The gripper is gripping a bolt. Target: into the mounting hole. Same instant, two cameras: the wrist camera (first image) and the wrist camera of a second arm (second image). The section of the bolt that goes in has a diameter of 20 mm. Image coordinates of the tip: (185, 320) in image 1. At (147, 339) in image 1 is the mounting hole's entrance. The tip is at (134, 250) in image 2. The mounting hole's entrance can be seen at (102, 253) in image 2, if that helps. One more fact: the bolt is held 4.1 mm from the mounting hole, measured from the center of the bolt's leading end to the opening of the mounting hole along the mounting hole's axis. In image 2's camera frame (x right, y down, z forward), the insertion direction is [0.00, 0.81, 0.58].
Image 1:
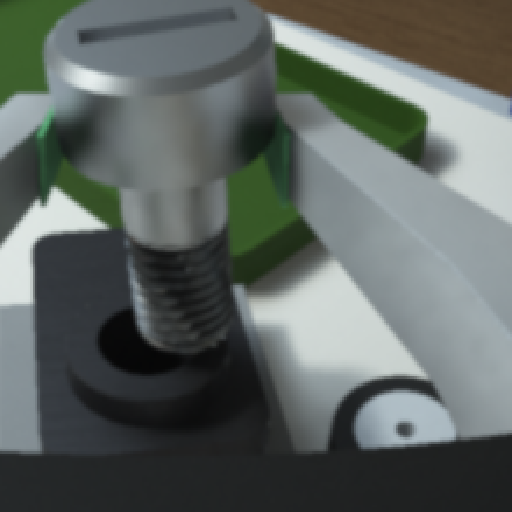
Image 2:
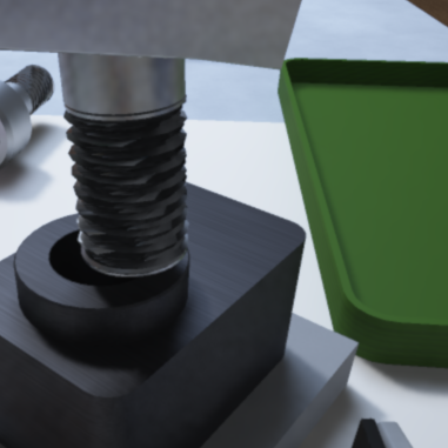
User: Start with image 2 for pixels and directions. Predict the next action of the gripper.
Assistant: Tilt the bolt's upper end 2.9 degrees to the right and 3.8 degrees nearer to the camera, pivoting on its tip. Shift the bolt 6 mm to the left and 5 mm further from the camera. Then push it straight in.
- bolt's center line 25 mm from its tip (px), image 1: (176, 226)
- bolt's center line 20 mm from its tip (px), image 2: (127, 145)
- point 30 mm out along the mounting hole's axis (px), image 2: (95, 103)
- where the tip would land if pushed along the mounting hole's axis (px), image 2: (134, 268)
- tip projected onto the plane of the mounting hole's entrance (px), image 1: (185, 334)
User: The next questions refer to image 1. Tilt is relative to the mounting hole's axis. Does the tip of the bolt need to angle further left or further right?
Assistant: Further left
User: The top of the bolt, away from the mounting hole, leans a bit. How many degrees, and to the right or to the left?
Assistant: 4.8° to the left
